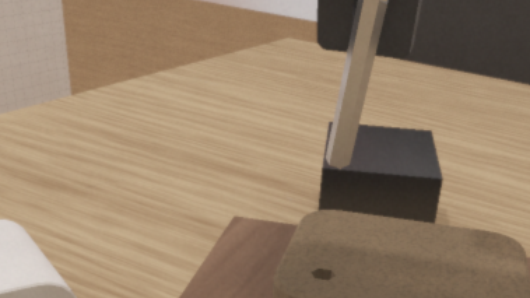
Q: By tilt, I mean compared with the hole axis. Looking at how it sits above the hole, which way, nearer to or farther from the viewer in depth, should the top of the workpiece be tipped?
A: Away from the viewer
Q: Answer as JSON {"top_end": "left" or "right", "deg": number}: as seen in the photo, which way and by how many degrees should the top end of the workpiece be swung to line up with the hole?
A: {"top_end": "left", "deg": 6}
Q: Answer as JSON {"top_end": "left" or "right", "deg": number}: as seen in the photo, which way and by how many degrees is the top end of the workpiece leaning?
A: {"top_end": "right", "deg": 6}
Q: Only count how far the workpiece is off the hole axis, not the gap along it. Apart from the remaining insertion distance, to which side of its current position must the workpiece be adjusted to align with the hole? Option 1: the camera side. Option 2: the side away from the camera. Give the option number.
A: 1
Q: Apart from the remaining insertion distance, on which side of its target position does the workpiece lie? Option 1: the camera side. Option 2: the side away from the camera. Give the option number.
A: 2
